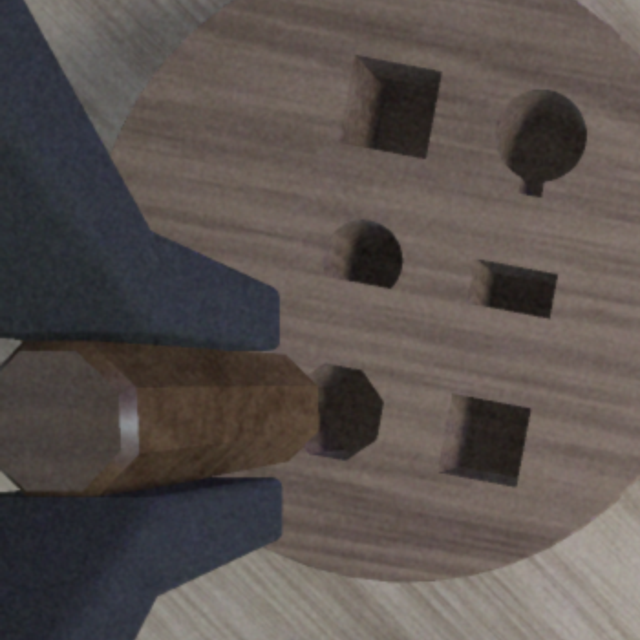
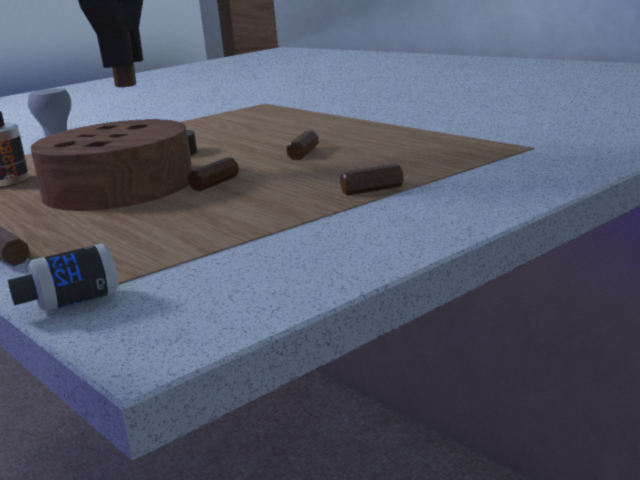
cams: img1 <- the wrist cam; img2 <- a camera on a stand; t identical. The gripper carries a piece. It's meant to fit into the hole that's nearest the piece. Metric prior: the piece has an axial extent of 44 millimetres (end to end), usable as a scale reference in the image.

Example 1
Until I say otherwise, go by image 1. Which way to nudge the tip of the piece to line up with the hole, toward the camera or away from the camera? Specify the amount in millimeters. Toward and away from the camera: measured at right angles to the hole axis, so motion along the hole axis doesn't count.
4 mm away

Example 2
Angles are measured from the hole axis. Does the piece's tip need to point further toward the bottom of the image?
Yes

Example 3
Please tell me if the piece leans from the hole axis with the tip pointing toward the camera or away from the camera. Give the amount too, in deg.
1° toward
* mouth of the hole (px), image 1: (335, 412)
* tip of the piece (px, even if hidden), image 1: (269, 407)
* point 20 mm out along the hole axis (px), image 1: (287, 411)
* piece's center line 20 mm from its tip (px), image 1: (192, 412)
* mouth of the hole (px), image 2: (137, 126)
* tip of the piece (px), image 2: (125, 86)
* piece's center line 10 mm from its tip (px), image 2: (124, 73)
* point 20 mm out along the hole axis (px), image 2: (133, 103)
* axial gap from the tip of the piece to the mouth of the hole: 34 mm
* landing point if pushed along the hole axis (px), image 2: (132, 127)
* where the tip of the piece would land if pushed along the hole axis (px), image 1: (354, 408)

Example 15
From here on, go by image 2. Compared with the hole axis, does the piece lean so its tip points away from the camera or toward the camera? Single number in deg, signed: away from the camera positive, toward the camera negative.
-2

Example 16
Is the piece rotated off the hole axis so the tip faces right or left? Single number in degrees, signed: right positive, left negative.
-2

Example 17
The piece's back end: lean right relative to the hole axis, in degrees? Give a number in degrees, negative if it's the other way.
+2
